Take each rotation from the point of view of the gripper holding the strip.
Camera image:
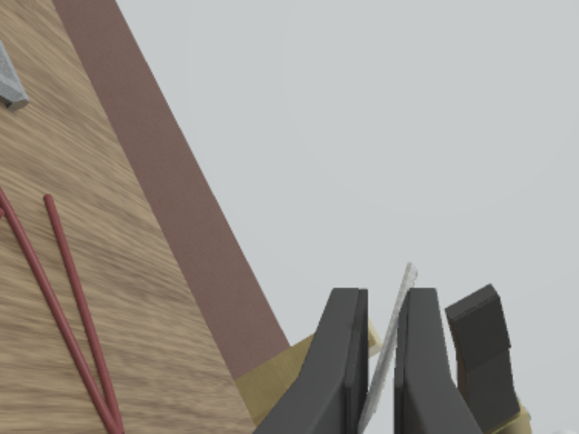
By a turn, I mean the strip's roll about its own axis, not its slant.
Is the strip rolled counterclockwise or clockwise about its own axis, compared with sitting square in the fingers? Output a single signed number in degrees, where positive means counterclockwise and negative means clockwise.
-17
